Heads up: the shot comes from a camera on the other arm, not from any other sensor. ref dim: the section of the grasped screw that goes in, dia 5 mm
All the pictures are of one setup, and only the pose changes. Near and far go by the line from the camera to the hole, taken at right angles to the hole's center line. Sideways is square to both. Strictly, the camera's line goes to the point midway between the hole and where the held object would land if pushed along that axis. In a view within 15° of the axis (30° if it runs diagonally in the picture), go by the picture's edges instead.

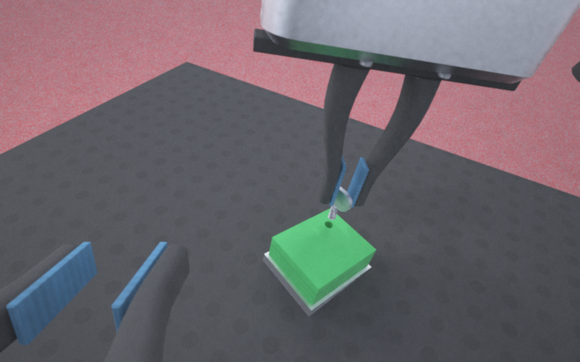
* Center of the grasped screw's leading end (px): [331, 217]
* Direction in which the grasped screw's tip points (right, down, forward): [-0.18, 0.76, 0.62]

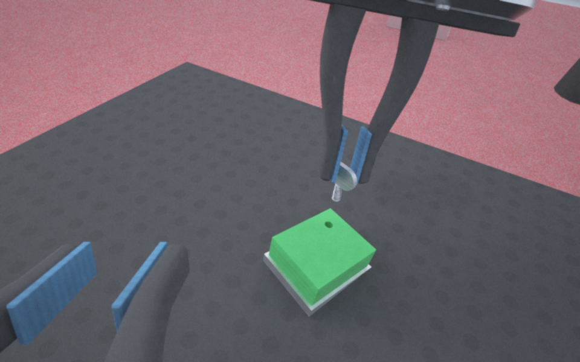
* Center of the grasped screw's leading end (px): [335, 198]
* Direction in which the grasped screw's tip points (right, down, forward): [-0.11, 0.77, 0.63]

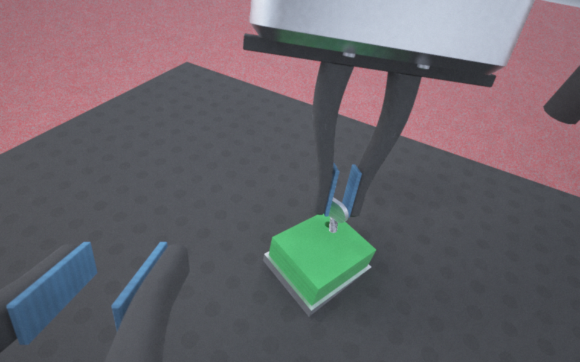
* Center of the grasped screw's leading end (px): [333, 230]
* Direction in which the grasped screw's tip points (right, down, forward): [0.02, 0.81, 0.59]

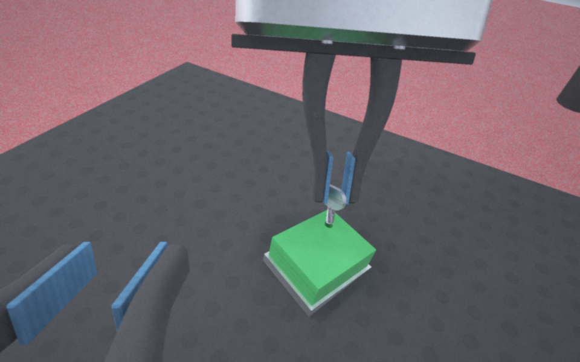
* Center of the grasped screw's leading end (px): [329, 222]
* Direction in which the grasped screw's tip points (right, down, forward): [-0.07, 0.92, 0.39]

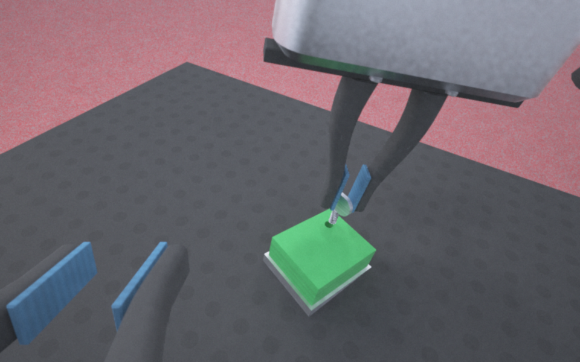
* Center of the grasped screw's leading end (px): [332, 221]
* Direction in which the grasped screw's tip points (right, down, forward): [-0.18, 0.76, 0.62]

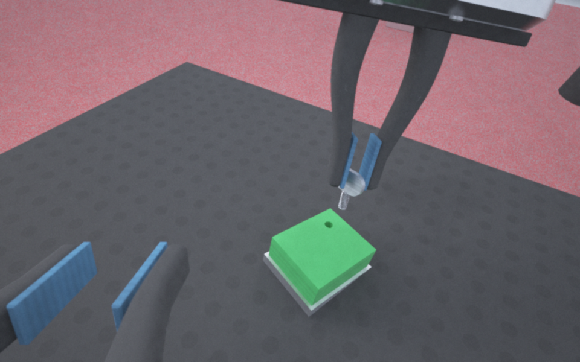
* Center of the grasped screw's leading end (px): [342, 207]
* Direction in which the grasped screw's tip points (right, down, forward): [-0.16, 0.87, 0.47]

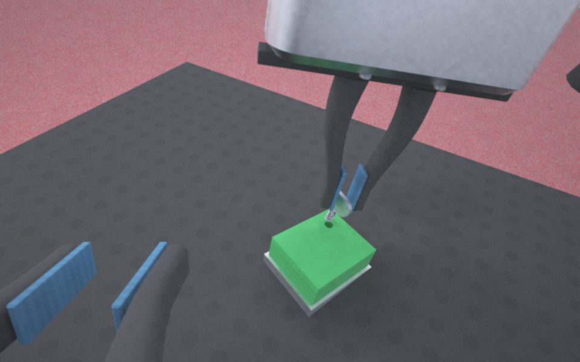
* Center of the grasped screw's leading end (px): [328, 218]
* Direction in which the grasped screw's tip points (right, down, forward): [-0.30, 0.65, 0.70]

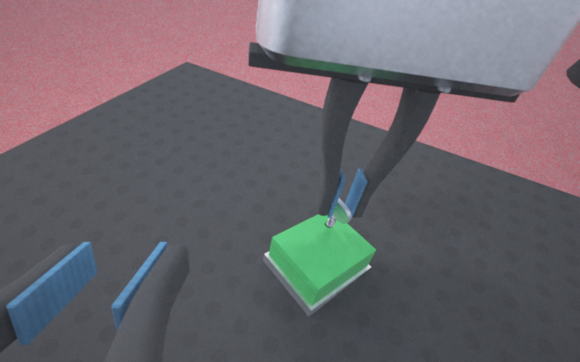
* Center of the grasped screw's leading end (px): [330, 224]
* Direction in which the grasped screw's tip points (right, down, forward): [-0.18, 0.61, 0.77]
